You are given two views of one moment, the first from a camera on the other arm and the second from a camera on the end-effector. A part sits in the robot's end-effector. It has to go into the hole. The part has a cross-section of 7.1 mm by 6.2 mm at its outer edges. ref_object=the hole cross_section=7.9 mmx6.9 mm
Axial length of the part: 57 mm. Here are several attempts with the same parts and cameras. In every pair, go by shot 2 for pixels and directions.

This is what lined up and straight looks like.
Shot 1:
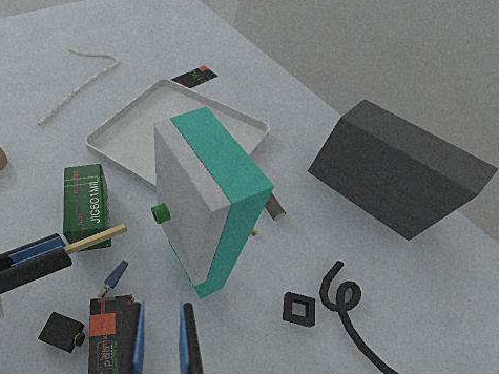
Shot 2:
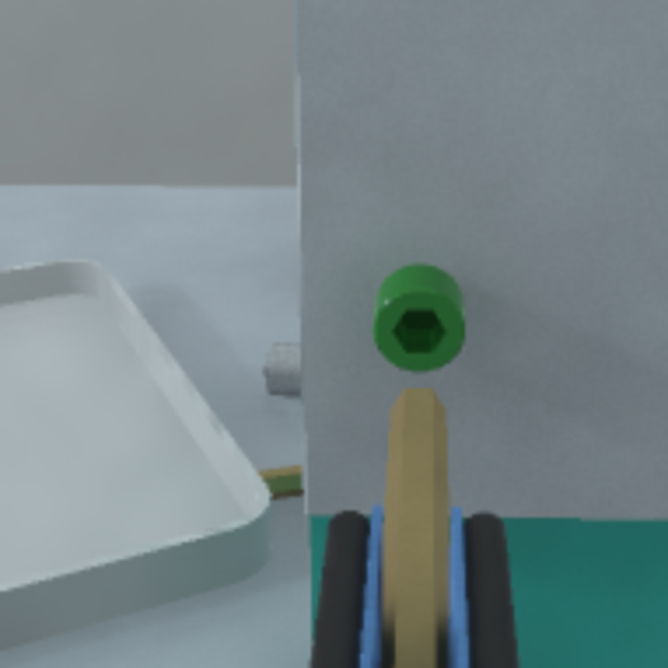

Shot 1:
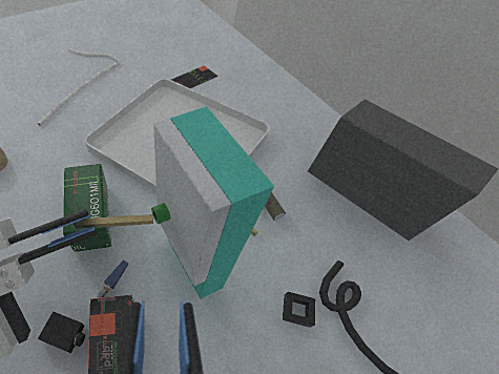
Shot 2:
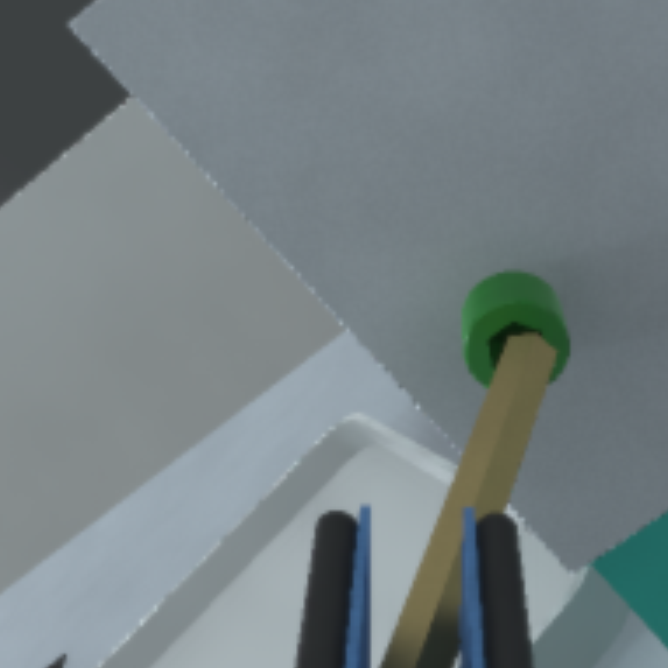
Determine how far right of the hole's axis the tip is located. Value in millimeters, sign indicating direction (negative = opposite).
1.6
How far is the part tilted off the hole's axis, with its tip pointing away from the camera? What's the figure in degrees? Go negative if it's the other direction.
-9
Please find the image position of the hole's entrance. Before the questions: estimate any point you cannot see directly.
x=516, y=349
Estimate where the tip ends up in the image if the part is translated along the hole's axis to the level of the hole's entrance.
x=529, y=345

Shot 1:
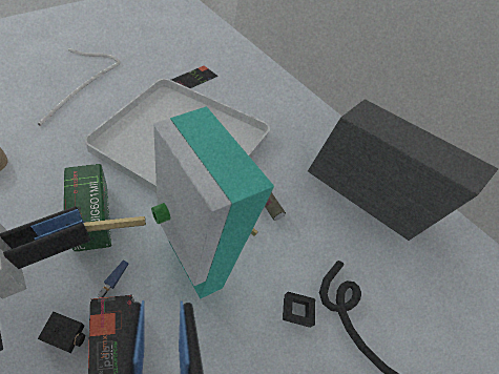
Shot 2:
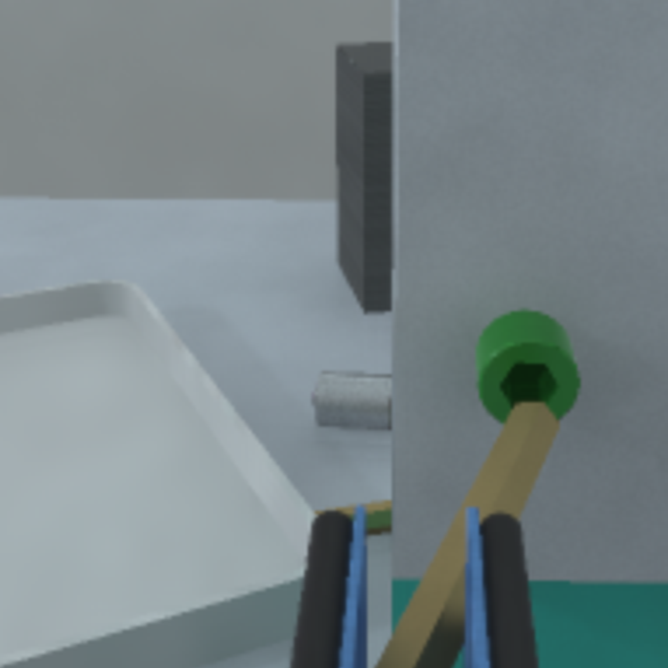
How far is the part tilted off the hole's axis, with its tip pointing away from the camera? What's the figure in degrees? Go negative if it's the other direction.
5
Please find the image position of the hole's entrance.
x=529, y=386
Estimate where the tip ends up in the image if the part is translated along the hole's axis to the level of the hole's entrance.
x=529, y=395
